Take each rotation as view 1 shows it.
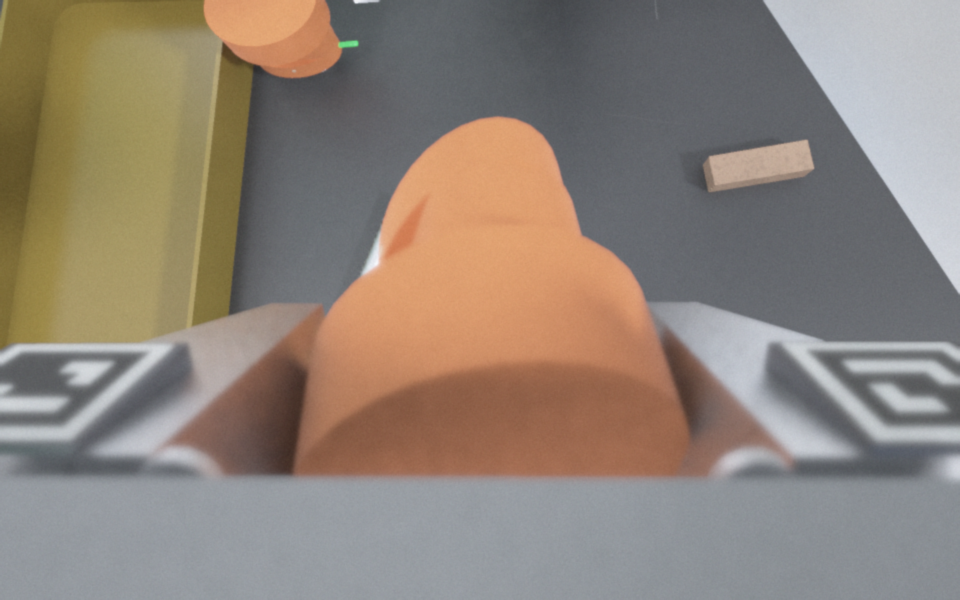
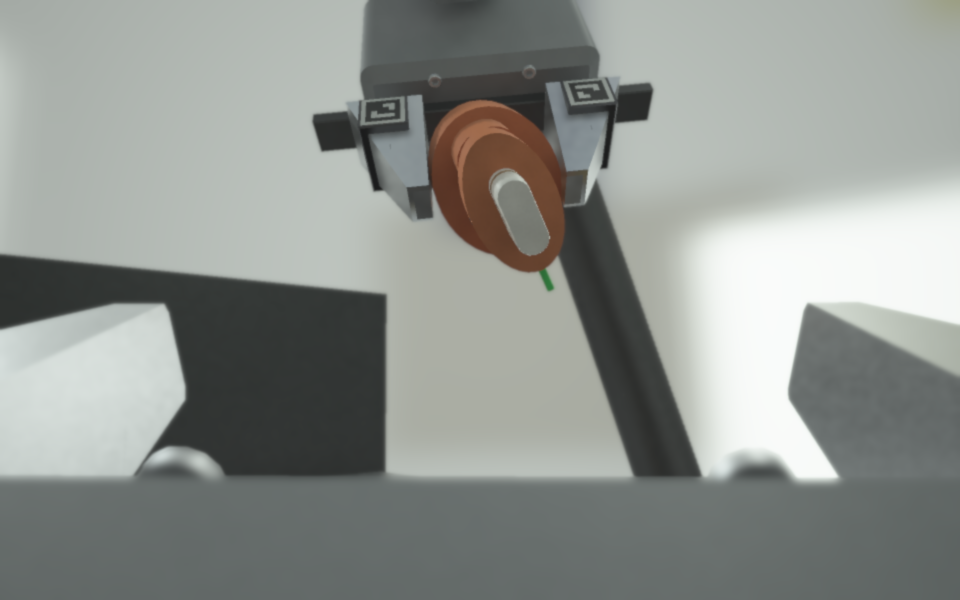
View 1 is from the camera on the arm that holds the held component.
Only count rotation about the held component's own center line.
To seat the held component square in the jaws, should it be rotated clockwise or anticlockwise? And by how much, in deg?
Anticlockwise, 20°
